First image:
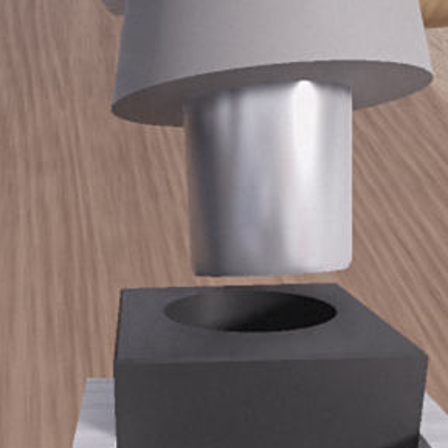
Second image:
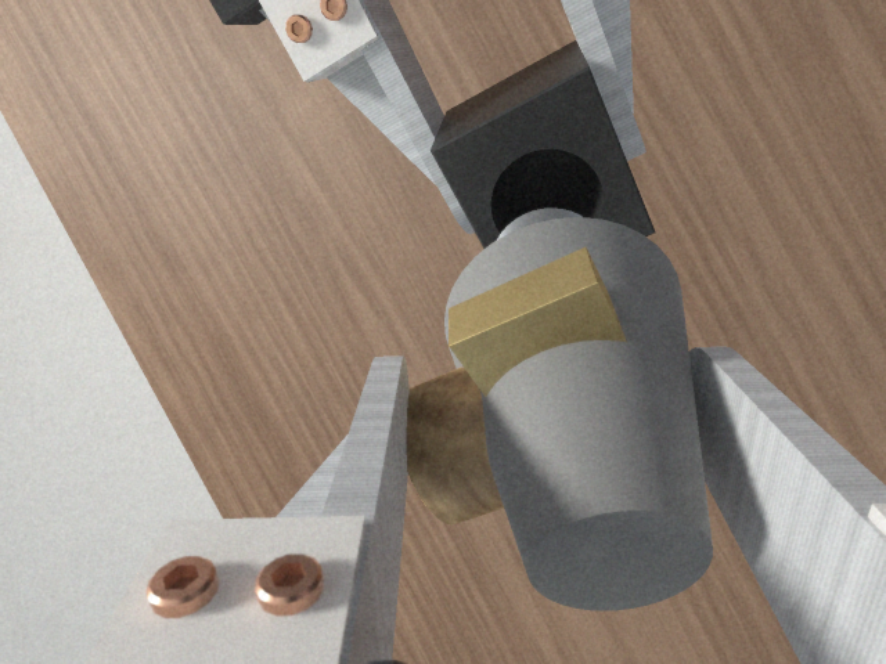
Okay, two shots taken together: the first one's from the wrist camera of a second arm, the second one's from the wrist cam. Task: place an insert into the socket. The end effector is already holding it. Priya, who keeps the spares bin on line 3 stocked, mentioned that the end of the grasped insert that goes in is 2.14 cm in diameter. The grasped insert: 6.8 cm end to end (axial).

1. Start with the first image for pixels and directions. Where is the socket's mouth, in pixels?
(248, 309)

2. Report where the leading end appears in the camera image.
(269, 271)

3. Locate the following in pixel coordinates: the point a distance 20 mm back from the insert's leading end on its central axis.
(265, 115)

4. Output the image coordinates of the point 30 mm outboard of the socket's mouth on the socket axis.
(256, 47)

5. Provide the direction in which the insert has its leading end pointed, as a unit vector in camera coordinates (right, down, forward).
[0.06, 0.98, 0.20]

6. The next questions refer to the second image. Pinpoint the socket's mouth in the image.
(546, 204)

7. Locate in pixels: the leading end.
(545, 254)

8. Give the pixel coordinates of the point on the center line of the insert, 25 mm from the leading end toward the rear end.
(564, 333)

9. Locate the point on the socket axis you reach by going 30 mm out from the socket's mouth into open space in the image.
(553, 274)

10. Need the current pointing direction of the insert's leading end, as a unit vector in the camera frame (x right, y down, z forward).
[0.00, -0.64, 0.77]

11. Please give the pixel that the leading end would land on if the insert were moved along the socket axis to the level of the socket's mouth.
(545, 247)

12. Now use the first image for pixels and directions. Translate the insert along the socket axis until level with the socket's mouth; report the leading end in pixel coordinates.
(268, 294)

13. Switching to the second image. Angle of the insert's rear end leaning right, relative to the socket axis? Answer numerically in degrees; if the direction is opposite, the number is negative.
5

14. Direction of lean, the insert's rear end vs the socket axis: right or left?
Right

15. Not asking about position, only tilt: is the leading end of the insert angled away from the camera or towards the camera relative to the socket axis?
Towards

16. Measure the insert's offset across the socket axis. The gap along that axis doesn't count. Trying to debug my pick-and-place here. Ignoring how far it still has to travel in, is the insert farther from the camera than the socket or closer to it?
Farther

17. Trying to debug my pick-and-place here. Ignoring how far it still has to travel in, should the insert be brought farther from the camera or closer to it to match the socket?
Closer

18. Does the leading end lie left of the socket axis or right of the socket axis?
Left

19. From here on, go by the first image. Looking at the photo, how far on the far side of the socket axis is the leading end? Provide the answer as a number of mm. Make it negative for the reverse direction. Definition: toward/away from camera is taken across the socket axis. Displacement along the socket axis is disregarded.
8.7

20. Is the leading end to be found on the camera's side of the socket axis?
No
